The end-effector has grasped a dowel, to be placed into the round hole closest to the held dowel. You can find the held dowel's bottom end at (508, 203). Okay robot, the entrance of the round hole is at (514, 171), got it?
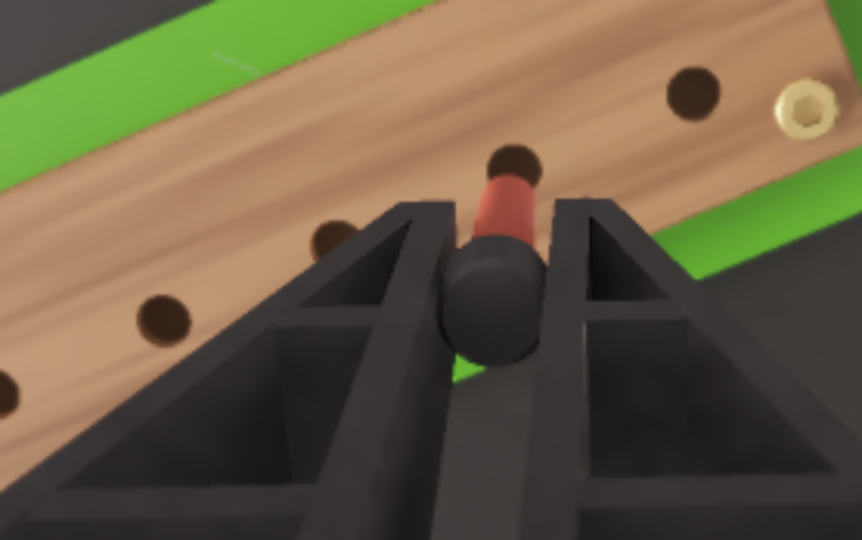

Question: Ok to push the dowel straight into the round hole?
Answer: Yes. It's lined up and straight, so push it straight in.
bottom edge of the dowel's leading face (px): (508, 231)
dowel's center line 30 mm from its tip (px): (495, 293)
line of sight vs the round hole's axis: 11°
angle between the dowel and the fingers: 11°
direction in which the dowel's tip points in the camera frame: [-0.05, -0.25, 0.97]
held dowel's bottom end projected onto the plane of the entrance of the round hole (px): (516, 170)
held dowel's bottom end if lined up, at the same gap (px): (506, 204)
